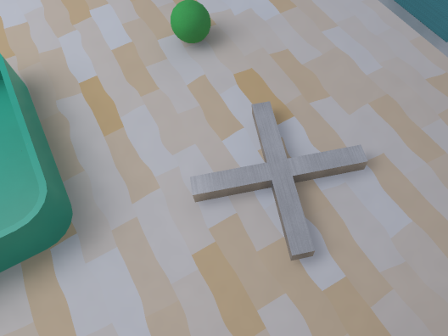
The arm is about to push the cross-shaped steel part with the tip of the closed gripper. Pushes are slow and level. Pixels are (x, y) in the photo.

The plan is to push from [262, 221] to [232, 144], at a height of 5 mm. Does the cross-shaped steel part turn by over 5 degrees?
Yes.

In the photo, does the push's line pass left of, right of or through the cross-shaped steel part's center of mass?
Left of it

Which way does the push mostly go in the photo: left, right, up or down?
up
